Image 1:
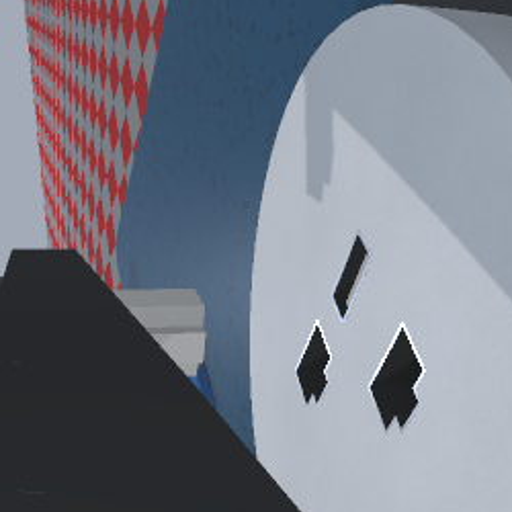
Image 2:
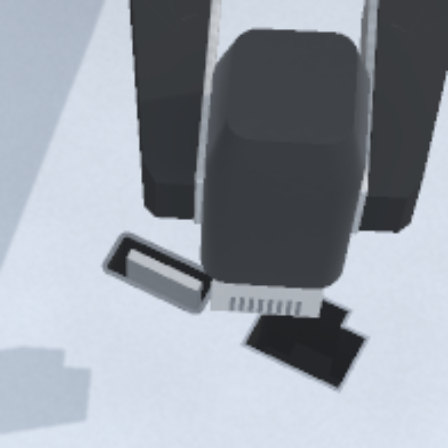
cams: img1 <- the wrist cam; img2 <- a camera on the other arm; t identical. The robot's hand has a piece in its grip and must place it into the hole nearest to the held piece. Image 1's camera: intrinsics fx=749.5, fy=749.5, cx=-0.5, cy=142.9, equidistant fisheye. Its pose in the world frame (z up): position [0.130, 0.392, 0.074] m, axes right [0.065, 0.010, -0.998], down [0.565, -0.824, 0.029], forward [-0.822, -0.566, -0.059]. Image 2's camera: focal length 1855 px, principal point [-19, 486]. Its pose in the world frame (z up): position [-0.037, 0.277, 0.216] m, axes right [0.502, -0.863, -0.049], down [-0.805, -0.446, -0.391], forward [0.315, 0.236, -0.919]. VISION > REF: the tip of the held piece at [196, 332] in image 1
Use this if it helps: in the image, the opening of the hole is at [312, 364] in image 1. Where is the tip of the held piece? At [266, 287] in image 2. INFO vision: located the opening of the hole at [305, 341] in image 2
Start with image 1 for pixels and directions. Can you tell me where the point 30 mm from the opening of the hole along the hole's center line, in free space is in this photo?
[127, 373]
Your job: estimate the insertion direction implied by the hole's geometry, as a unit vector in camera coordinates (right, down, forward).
[1.00, 0.01, 0.00]
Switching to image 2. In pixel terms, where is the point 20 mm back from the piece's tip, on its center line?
[277, 199]
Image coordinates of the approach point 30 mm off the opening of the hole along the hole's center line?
[327, 224]
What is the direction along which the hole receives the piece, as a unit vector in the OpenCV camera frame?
[0.09, 0.33, 0.94]
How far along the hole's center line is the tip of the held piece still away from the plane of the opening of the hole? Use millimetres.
19 mm
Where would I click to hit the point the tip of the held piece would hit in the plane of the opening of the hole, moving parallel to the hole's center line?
[256, 356]
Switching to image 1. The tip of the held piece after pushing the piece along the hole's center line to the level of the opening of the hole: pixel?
[312, 327]
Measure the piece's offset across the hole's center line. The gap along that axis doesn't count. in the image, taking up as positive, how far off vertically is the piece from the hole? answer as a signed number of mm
+6 mm
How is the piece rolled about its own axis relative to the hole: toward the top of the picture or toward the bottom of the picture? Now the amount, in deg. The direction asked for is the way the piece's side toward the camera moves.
23° up
